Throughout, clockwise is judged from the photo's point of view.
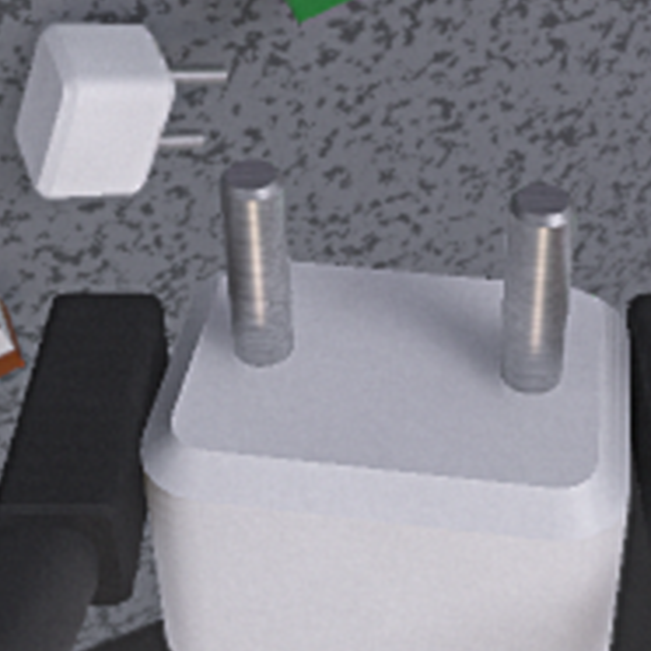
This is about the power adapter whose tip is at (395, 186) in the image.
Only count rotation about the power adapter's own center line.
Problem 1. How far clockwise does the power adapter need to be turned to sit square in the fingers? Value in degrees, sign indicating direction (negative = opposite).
-7.8
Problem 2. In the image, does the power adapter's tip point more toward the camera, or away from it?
toward
